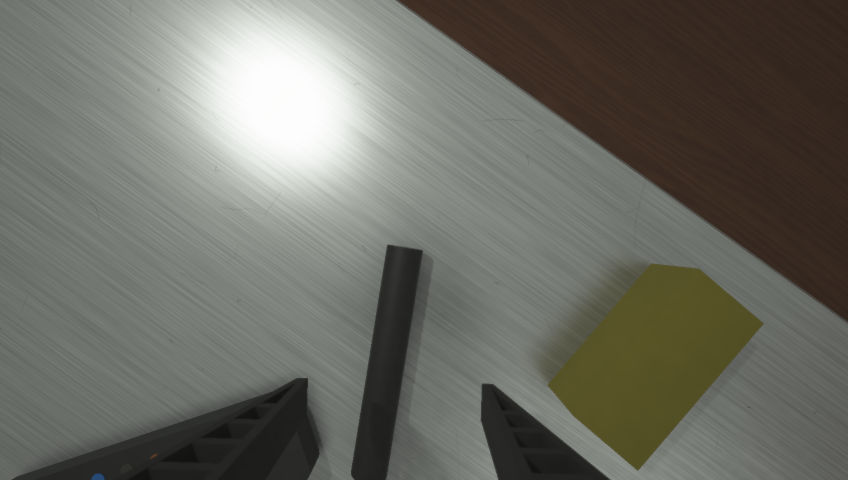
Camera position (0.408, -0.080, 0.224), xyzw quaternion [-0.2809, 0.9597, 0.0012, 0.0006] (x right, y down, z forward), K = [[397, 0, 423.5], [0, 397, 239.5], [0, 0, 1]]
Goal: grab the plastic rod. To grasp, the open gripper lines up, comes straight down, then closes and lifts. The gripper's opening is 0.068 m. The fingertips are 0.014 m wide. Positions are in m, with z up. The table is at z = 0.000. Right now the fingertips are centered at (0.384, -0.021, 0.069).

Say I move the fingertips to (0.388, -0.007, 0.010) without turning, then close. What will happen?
It's held firmly, and lifts cleanly.

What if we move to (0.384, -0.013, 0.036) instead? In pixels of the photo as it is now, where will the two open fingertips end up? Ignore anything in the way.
(319, 382) and (462, 386)

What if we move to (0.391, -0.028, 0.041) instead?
(322, 351) and (469, 356)

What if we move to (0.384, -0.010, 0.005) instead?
(331, 366) and (454, 370)

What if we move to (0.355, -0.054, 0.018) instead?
(417, 333) and (548, 337)

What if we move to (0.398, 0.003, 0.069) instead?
(245, 426) and (419, 432)

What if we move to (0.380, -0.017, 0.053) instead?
(322, 393) and (479, 397)
